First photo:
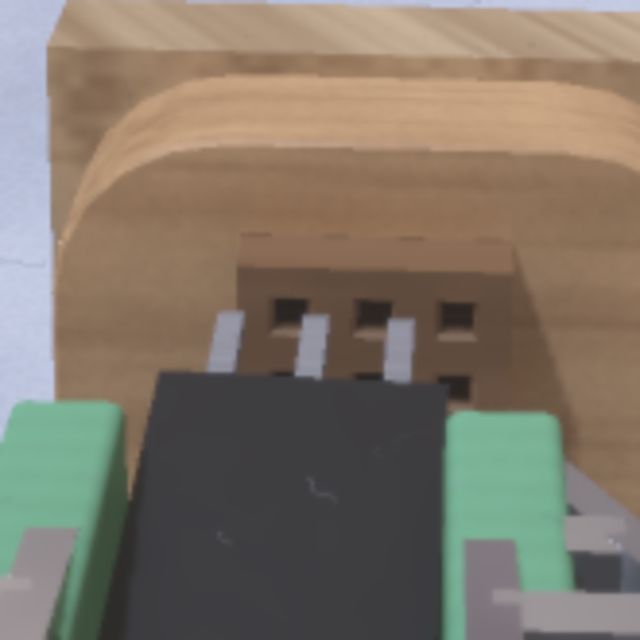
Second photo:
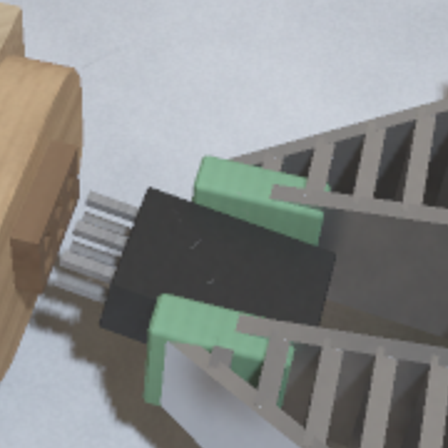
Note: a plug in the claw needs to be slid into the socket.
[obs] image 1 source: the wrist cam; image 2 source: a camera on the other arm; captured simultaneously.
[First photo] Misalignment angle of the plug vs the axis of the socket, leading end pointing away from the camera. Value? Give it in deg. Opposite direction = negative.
-10
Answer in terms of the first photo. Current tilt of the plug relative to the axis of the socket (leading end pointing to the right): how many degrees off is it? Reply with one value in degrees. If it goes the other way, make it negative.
1
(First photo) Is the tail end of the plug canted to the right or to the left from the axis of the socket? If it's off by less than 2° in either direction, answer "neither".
neither
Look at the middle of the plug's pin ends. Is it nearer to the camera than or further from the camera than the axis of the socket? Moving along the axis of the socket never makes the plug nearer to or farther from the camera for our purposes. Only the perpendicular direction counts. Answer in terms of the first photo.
Nearer
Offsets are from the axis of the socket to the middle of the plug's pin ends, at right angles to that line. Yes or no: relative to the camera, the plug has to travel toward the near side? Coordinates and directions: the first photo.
No
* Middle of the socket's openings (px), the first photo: [373, 355]
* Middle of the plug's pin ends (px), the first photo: [316, 359]
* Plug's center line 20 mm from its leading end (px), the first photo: [280, 632]
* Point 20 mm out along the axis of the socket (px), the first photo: [361, 571]
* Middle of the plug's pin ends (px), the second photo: [72, 237]
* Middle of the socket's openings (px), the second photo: [60, 219]
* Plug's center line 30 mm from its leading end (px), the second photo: [282, 312]
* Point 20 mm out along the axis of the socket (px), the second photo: [201, 251]
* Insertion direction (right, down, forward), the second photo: [-0.97, -0.20, 0.13]
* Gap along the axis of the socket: 3 mm
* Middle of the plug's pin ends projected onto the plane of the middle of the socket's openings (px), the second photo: [52, 232]
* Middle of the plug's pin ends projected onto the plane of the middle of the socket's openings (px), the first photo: [319, 333]
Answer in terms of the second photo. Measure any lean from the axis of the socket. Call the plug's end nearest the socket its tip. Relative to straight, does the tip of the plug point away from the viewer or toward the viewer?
toward
